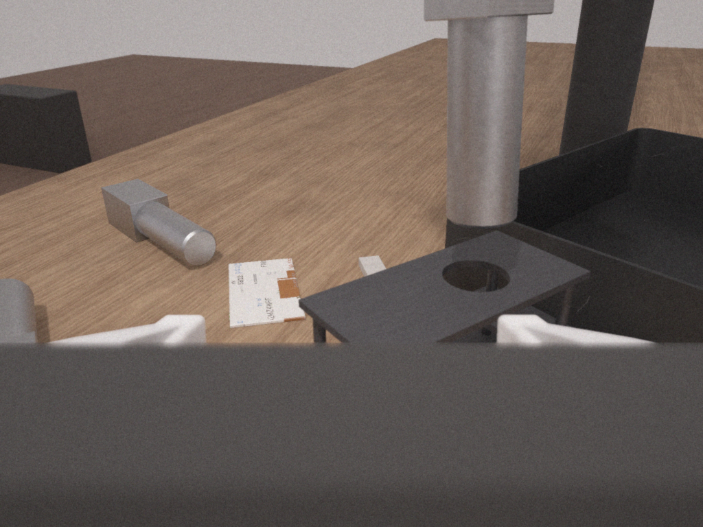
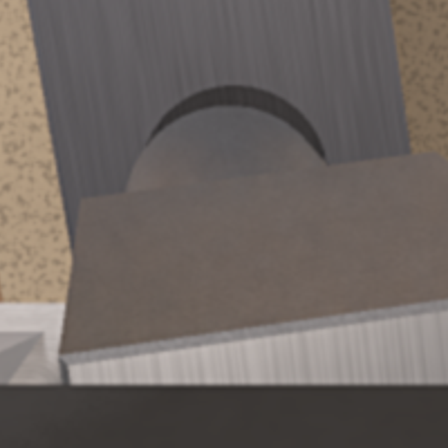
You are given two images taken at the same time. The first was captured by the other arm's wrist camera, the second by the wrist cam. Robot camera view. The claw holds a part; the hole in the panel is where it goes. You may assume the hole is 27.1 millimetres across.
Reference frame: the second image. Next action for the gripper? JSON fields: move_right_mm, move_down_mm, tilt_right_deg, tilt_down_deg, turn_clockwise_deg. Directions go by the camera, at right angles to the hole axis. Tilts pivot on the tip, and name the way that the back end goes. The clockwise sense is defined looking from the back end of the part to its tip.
{"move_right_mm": 0.0, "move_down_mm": 0.3, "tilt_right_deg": -6, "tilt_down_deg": 0, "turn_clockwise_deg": 0}
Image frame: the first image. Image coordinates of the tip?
(481, 218)
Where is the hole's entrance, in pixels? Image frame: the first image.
(475, 275)
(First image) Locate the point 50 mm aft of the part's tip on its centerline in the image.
(485, 83)
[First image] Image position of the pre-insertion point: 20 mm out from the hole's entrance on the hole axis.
(480, 230)
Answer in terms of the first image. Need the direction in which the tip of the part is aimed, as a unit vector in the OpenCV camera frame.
[0.05, 0.92, 0.38]
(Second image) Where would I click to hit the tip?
(228, 206)
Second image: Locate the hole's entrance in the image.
(234, 178)
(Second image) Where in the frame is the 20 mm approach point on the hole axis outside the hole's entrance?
(229, 202)
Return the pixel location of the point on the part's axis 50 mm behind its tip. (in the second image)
(260, 291)
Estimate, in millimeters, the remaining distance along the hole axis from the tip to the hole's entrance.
25 mm
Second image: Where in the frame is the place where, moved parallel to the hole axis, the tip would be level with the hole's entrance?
(234, 177)
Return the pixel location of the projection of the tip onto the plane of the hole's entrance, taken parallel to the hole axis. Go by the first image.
(475, 275)
